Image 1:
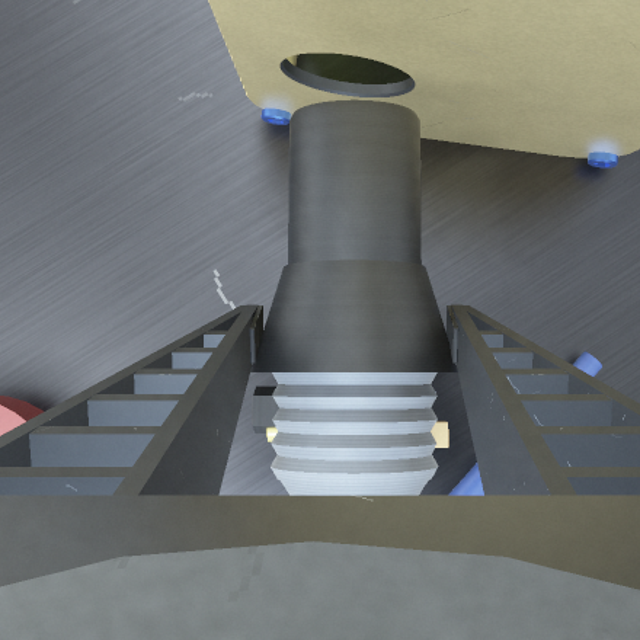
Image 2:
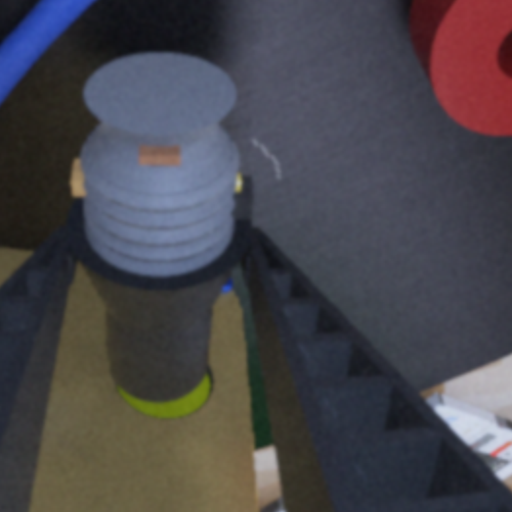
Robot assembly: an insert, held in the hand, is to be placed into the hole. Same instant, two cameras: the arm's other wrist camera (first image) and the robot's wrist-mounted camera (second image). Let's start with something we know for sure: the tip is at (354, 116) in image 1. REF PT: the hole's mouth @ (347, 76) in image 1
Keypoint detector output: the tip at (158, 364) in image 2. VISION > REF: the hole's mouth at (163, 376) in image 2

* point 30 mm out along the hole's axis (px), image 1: (324, 240)
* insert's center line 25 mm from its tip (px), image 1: (354, 257)
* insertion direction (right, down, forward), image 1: [0.13, -0.98, 0.13]
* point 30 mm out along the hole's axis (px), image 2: (184, 295)
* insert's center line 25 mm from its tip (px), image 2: (158, 291)
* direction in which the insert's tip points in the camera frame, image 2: [0.00, 0.80, 0.60]
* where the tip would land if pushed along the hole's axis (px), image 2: (153, 382)
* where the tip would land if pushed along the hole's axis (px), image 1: (360, 74)
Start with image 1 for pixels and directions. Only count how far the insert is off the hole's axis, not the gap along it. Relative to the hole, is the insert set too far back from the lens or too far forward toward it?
Too far forward toward the lens, 2.4 mm.
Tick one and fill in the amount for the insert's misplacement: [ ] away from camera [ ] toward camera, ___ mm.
Toward camera, 2.4 mm
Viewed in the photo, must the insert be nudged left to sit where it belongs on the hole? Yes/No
Yes
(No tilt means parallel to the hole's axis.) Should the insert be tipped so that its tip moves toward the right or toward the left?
Its tip should move toward the right.
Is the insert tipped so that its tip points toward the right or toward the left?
Its tip points toward the left.
